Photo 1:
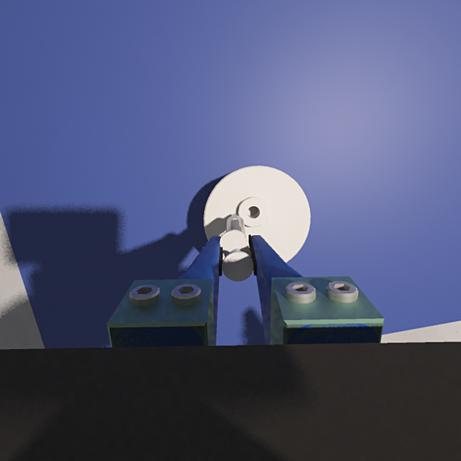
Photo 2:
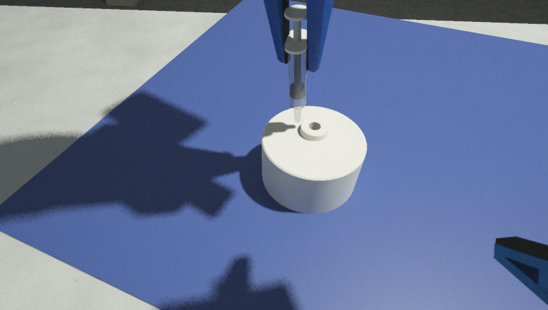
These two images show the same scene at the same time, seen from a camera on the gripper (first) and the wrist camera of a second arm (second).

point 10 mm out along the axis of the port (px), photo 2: (316, 114)
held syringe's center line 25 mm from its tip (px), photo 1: (235, 228)
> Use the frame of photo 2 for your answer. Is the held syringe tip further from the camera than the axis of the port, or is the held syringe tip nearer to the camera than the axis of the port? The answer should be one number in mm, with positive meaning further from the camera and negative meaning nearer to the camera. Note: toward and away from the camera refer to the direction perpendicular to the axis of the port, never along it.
2.3
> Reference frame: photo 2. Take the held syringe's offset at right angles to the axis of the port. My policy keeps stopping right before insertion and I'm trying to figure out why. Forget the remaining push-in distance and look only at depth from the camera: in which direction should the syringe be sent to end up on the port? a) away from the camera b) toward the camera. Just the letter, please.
b
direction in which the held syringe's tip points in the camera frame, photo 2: [0.07, 0.60, 0.80]
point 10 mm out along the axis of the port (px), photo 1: (255, 214)
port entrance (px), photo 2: (314, 126)
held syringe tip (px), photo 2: (297, 120)
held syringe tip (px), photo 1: (234, 216)
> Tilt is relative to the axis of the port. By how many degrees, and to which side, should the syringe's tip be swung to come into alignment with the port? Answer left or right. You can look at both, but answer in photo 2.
3.9 degrees, left
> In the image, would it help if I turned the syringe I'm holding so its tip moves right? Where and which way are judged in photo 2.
No
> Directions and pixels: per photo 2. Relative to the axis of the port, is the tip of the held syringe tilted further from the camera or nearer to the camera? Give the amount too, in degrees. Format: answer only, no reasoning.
further, 6.1°
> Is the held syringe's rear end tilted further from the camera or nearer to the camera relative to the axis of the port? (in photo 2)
nearer
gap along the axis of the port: 1.2 mm
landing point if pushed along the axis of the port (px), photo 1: (234, 216)
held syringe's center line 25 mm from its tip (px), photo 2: (297, 91)
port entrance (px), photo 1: (253, 212)
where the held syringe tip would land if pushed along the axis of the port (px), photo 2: (297, 121)
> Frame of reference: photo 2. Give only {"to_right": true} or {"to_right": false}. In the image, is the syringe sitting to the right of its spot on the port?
{"to_right": false}
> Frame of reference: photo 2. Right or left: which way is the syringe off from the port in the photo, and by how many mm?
Left, 11.7 mm
